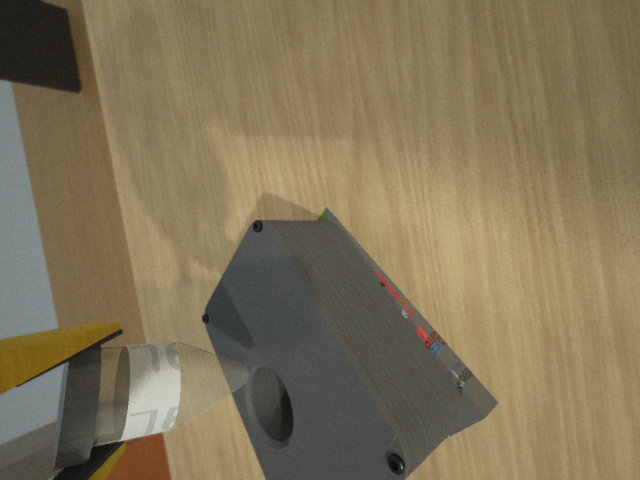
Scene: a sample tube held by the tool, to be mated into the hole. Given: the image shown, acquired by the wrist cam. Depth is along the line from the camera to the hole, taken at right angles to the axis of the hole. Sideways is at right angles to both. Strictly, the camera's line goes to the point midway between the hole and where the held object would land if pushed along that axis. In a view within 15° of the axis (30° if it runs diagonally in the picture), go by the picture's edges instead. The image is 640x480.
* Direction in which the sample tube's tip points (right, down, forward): [0.79, 0.11, 0.61]
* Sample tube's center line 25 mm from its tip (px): [180, 383]

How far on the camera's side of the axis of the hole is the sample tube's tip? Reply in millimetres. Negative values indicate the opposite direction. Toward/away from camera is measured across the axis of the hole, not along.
12.5
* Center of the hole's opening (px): [267, 405]
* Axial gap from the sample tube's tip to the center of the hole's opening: 13.3 mm
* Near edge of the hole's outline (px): [286, 398]
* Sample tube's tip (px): [244, 374]
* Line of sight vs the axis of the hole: 59°

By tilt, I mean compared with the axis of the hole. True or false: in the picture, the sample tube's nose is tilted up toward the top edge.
False

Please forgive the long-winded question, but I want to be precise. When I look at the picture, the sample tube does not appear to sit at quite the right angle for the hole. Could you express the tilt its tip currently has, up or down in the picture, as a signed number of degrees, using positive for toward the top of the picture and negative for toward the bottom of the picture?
-11°

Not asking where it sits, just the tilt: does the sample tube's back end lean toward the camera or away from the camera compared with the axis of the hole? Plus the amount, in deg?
Away, 2°
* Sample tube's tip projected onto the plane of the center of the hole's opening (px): [270, 364]
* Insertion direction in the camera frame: [0.71, -0.03, 0.71]
